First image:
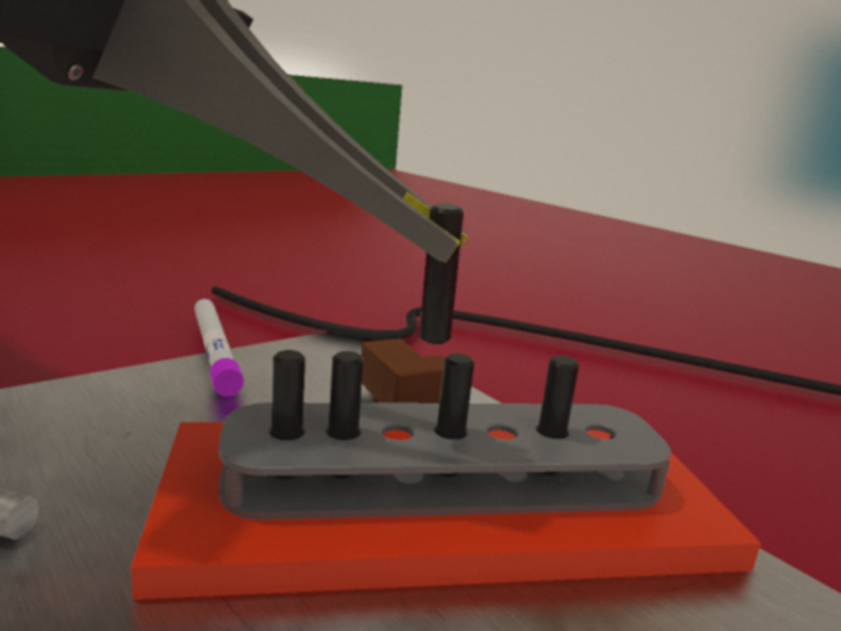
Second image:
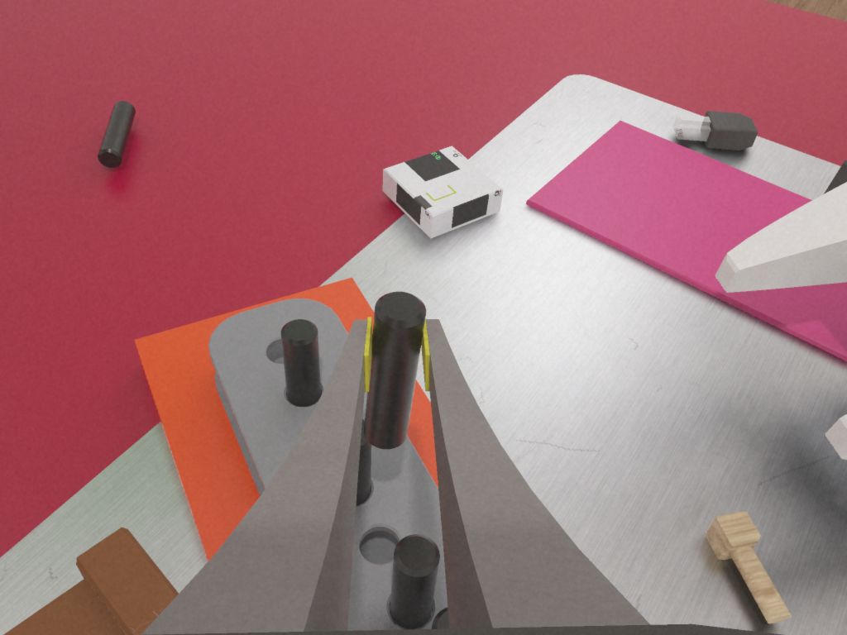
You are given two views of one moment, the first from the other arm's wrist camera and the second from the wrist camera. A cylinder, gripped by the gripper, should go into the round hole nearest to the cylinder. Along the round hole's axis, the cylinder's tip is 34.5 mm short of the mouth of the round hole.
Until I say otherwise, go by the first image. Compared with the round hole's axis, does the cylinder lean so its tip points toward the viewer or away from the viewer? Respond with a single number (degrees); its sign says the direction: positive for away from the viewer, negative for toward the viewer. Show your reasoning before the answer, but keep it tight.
If it were straight, the cylinder would be seen about 69° from end-on
It's seen about 67° from end-on
Its top leans 69 - 67 = 2° toward the viewer, so its tip points away from the viewer
Final answer: +2
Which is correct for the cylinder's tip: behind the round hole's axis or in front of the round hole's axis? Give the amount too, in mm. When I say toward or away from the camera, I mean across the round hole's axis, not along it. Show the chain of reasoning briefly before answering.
The first image: tip at [434, 339], round hole at [398, 431]
The second image: tip at [385, 433], round hole at [379, 544]
Let g be the gap along the axis, d the offset away from the first image's camera, and s the offset to the right in the first image
s ≈ 8.8 mm
In the first image it looks 28.9 mm out along the axis: 0.88 g + 0.48 d - 0.01 s = 28.9
In the second image it looks 0.2 mm across the axis (right is positive): -0.97 d - 0.26 s = 0.2
Solving: g = 34.3 mm, d = -2.6 mm
Final answer: 2.6 mm in front
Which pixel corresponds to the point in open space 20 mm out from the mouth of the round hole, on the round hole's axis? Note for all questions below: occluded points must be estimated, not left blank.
[403, 375]
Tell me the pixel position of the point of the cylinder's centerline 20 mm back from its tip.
[440, 278]
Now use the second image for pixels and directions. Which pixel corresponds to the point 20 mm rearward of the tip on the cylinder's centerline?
[392, 378]
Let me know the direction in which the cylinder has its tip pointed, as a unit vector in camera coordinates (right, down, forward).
[-0.11, 0.70, 0.71]
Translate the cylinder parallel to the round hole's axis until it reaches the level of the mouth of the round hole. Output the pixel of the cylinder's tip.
[382, 511]
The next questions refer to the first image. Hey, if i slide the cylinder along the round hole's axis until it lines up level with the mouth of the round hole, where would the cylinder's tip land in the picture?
[424, 437]
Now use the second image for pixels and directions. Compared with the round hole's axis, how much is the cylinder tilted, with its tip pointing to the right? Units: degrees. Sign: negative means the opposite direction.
-3
